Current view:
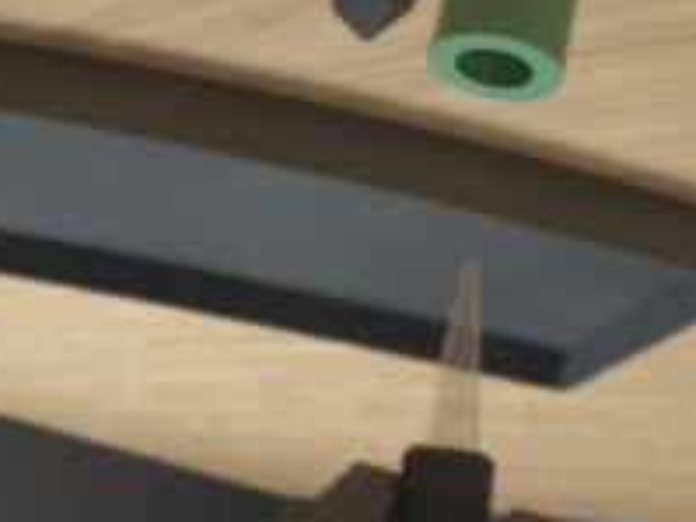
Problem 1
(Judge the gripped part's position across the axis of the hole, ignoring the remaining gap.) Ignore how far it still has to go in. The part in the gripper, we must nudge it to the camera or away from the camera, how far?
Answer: To the camera, 3.0 mm.
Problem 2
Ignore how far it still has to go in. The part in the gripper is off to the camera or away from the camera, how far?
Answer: Away from the camera, 3.0 mm.
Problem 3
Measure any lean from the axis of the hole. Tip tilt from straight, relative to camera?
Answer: 6° toward the camera.
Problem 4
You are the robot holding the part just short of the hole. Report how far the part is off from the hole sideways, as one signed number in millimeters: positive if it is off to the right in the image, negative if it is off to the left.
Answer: +1.8 mm
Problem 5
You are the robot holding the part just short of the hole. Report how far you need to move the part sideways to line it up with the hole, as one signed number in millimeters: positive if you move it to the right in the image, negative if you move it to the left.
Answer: -1.8 mm
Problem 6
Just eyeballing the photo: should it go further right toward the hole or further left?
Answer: It should go further left.
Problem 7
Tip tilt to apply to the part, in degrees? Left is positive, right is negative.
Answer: -4°
